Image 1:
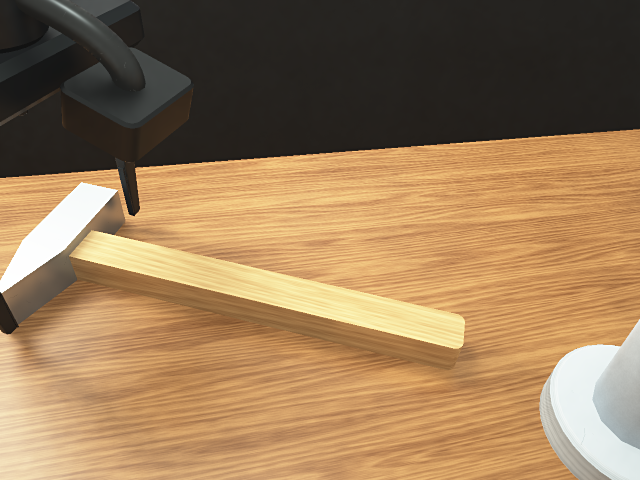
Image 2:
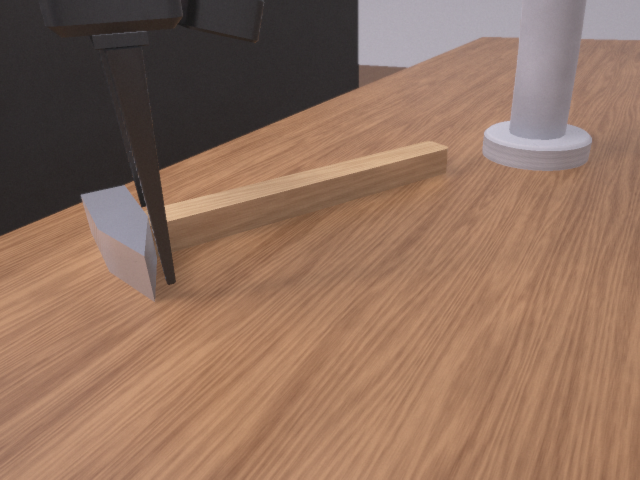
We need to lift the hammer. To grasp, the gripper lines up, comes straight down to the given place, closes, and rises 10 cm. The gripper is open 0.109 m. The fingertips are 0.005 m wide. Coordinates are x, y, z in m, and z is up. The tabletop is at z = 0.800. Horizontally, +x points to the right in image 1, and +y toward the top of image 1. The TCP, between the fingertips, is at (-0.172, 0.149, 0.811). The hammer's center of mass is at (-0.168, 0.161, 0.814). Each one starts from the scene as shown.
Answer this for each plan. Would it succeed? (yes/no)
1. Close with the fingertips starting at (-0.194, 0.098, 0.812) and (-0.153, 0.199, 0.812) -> yes
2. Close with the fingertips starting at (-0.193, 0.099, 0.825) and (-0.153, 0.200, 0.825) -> no
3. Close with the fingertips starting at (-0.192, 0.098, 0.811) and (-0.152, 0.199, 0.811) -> yes
